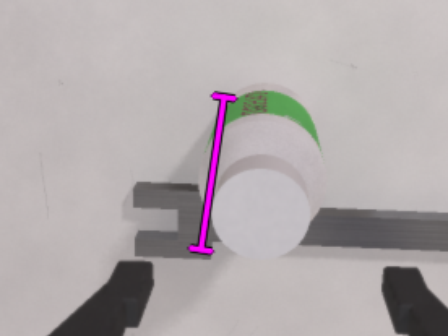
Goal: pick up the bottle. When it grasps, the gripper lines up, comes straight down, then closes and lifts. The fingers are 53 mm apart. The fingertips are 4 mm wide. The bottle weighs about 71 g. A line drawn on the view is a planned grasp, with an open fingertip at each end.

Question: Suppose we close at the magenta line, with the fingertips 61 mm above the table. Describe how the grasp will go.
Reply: It slips out as the fingers close.
